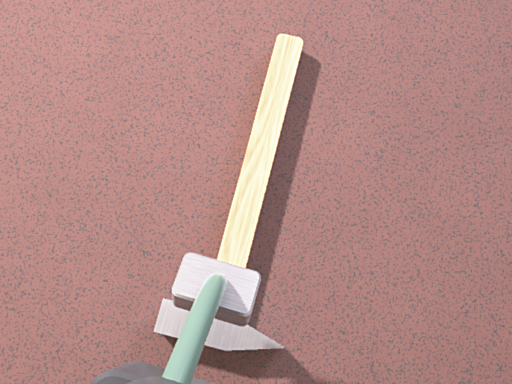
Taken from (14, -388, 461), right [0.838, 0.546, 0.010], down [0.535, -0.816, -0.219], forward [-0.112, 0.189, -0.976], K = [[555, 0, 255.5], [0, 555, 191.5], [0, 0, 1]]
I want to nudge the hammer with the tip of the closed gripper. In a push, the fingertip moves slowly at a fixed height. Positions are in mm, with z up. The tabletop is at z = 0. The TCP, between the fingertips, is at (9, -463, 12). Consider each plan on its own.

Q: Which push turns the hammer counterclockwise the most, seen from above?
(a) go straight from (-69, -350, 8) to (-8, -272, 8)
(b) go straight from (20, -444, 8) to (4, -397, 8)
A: (b)

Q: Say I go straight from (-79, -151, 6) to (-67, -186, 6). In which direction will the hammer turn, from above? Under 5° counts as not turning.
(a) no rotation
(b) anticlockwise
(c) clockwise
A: a

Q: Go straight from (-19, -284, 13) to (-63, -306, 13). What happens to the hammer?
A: It slides, and turns counterclockwise by about 20° (seen from above).
